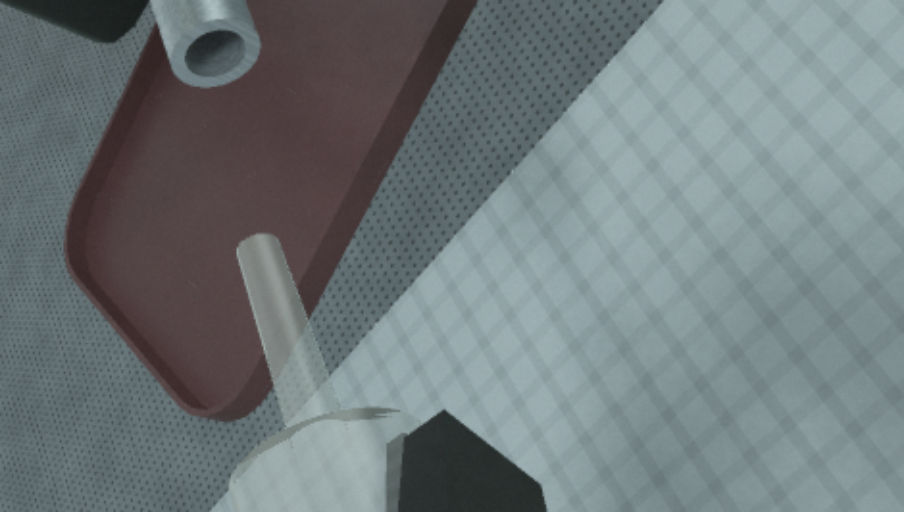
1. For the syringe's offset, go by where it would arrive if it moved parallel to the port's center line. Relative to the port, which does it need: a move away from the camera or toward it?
toward

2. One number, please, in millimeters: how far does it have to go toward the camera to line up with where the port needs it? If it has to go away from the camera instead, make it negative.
+1.7 mm

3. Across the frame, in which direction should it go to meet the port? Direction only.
right

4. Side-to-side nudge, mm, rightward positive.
2.3 mm

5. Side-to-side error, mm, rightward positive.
-2.3 mm
